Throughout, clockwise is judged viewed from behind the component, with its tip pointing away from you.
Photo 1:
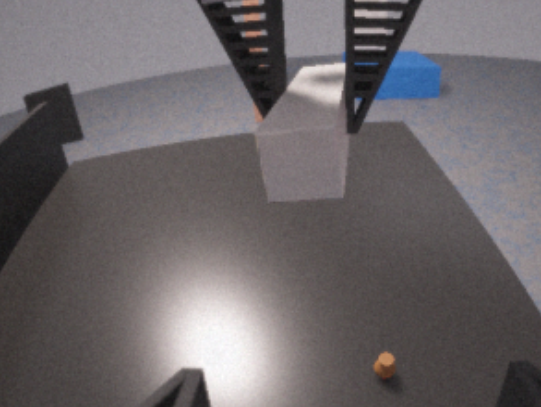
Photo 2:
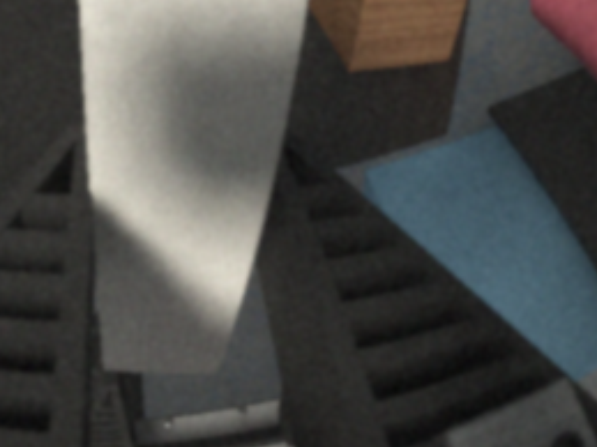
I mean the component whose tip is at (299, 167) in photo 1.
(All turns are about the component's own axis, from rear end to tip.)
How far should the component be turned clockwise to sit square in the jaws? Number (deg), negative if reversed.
-6
